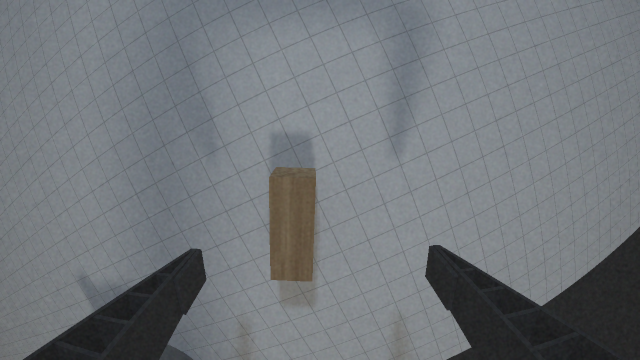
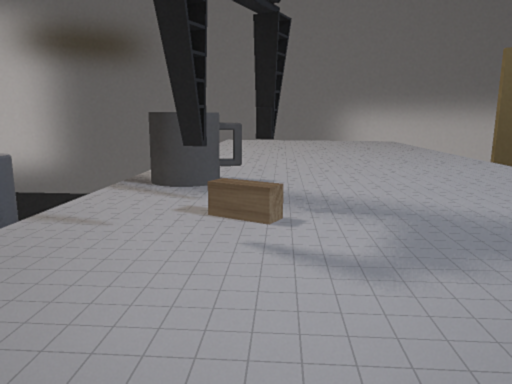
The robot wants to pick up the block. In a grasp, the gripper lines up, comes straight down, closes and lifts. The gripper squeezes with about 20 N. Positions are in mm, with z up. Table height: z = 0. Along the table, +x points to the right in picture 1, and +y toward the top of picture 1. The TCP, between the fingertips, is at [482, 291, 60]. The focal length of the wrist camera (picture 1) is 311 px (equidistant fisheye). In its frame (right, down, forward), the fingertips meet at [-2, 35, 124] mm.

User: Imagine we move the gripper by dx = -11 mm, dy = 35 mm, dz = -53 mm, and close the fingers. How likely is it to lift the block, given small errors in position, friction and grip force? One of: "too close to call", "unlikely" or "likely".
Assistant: too close to call

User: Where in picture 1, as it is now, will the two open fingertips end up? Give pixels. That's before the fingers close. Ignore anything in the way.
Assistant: [210, 162] and [381, 159]
